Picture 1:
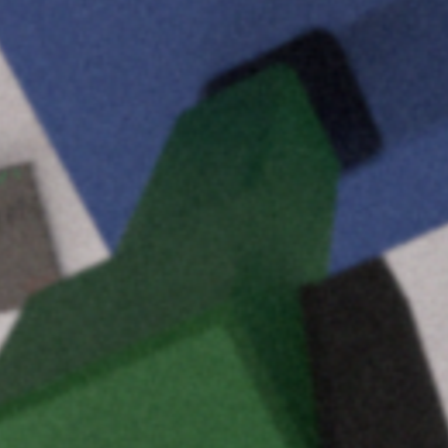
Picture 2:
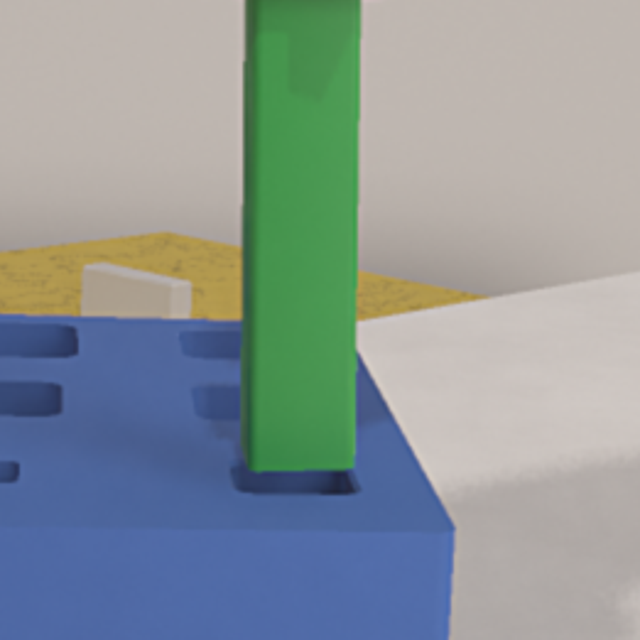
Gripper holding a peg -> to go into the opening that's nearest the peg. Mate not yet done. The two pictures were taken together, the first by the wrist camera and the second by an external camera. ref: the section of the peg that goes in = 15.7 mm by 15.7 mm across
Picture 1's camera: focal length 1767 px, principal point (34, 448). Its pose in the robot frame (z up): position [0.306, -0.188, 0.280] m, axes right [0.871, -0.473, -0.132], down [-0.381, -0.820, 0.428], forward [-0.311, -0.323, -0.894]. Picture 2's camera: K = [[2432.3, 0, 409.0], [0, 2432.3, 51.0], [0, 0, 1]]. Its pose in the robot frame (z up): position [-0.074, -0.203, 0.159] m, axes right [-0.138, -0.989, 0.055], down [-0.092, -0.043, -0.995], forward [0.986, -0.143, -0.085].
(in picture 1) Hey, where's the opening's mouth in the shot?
(292, 119)
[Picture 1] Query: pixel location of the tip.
(257, 145)
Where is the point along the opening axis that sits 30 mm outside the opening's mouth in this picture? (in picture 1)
(291, 192)
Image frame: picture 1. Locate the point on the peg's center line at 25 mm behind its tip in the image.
(241, 203)
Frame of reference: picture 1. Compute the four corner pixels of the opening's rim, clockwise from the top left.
(194, 87), (328, 21), (389, 151), (257, 213)
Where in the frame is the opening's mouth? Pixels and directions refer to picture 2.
(292, 476)
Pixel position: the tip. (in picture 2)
(296, 454)
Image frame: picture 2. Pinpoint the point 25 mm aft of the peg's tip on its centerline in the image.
(298, 288)
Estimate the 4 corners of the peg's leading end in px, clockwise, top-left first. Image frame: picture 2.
(239, 440), (342, 438), (356, 468), (248, 471)
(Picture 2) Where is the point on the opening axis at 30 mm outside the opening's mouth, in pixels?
(302, 279)
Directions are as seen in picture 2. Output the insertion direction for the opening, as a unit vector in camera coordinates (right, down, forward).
[-0.06, 0.99, 0.08]
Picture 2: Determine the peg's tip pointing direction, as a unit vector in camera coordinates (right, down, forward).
[-0.02, 0.99, 0.13]
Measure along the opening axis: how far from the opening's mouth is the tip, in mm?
4.6 mm
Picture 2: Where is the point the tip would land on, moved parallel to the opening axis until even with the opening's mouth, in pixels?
(295, 485)
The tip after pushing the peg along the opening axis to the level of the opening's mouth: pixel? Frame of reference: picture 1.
(258, 135)
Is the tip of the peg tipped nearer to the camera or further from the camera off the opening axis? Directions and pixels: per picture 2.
further
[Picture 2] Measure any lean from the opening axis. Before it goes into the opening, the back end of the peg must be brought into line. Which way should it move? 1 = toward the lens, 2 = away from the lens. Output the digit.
2
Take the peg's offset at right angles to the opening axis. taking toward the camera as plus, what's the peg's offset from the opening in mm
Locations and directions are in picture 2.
+4.6 mm
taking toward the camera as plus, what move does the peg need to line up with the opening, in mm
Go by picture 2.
-4.6 mm
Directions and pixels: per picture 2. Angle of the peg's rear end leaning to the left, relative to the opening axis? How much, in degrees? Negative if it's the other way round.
2
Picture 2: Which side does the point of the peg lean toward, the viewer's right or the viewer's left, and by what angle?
The viewer's right, 2°
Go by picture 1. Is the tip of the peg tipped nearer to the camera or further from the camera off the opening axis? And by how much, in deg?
1 deg further
